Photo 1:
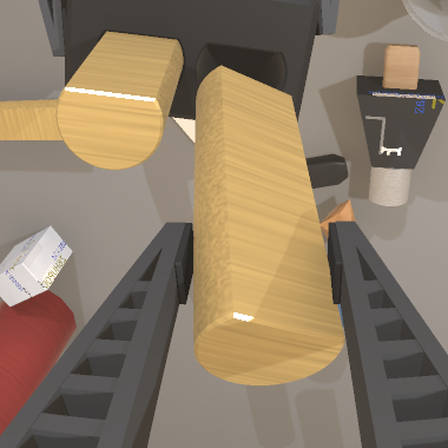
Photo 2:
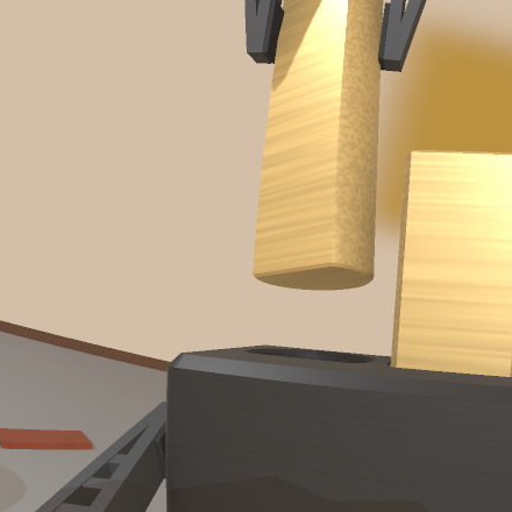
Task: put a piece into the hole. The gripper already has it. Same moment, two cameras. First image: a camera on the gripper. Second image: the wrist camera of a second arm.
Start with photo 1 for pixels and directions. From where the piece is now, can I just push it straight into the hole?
No. Swing the piece's back end 4° to the left and 9° toward the viewer, pivoting on its tip. Roll it 20° anticlockwise, as seen from its back end. Move the piece 1.1 mm to the left and 1.6 mm toward the viewer. Then guide it straight in.
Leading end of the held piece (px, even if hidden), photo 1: (243, 100)
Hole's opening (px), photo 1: (240, 73)
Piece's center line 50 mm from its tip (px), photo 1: (257, 237)
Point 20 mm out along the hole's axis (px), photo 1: (239, 101)
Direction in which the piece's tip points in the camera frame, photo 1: [-0.11, -0.59, 0.80]
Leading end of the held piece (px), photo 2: (312, 278)
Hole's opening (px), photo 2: (310, 355)
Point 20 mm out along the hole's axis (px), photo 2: (317, 258)
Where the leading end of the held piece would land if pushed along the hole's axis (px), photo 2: (307, 354)
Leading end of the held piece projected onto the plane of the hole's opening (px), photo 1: (244, 78)
